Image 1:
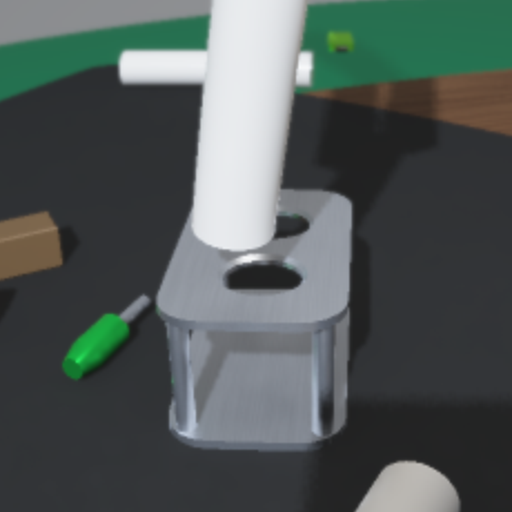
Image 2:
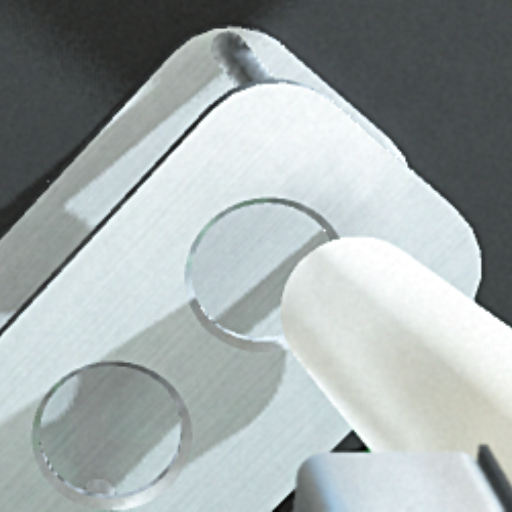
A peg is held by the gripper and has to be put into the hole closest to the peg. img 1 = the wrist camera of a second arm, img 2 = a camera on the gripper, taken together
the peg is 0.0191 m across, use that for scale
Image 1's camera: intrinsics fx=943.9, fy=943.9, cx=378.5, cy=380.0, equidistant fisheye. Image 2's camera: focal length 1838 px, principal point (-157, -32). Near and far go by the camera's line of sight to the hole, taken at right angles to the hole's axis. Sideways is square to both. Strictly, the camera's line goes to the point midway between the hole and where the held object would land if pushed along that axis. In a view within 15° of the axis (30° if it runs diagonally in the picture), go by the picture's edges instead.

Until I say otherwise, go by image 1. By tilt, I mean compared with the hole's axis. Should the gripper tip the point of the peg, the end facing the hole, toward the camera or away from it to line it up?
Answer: Toward the camera
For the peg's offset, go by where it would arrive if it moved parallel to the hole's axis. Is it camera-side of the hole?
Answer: Yes.
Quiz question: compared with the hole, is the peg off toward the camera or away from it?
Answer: Toward it
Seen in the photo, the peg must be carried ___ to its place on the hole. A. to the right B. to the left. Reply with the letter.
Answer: A
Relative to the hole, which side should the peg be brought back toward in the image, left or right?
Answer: Right
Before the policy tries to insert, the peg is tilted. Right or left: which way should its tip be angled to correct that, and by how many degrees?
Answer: Right, 7 degrees
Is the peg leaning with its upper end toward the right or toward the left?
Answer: Its upper end is leaning toward the right.
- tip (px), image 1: (233, 227)
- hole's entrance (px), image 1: (262, 273)
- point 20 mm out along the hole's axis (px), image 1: (260, 197)
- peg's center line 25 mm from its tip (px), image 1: (244, 129)
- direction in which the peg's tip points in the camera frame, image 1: [-0.18, 0.75, 0.63]
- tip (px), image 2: (357, 312)
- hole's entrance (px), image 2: (266, 275)
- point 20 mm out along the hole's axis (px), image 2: (298, 332)
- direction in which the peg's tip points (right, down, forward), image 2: [0.06, -0.02, 1.00]
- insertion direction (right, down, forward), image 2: [0.03, -0.19, 0.98]
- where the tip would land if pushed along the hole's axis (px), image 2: (329, 271)
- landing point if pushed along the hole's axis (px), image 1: (235, 285)
